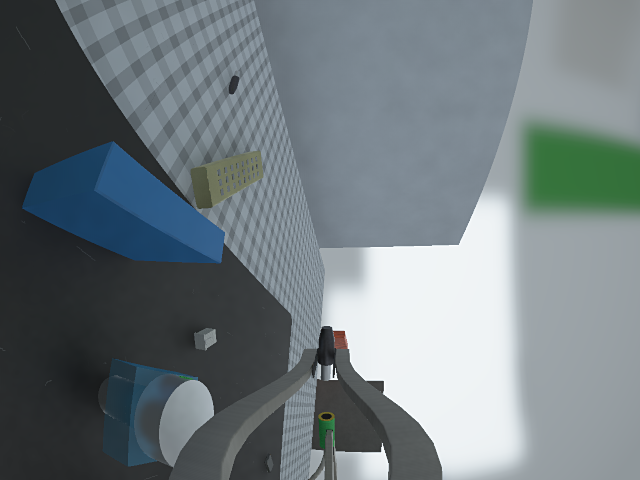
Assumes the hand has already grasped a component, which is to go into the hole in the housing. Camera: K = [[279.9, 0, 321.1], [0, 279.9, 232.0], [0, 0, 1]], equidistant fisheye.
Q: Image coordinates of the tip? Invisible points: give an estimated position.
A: (325, 379)
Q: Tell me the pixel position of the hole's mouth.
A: (326, 416)
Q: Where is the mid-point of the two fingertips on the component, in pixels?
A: (326, 351)
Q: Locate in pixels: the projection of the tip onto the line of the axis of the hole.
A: (325, 381)
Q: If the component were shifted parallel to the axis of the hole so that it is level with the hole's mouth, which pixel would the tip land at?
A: (326, 414)
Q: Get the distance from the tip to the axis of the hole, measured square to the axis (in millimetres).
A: 1.9 mm
